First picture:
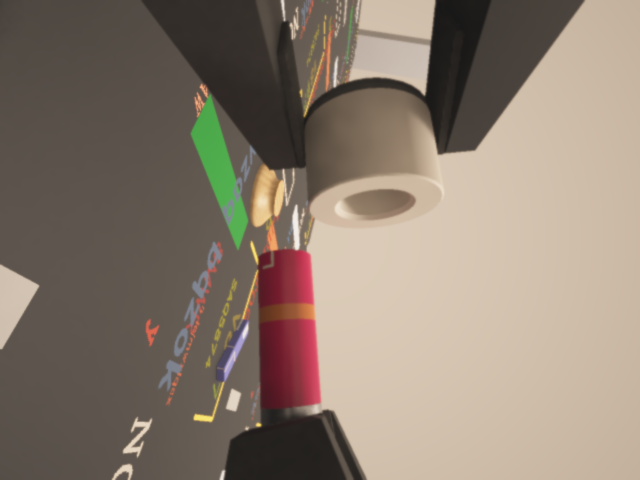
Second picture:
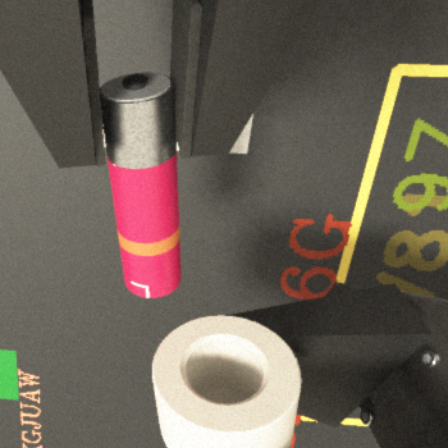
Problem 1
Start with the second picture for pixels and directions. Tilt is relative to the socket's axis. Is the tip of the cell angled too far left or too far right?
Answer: Too far left

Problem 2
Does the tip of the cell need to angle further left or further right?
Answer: Further right

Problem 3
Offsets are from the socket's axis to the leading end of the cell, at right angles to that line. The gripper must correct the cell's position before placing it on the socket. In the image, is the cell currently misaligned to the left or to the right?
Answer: To the left

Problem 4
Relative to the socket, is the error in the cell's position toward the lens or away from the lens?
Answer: Away from the lens
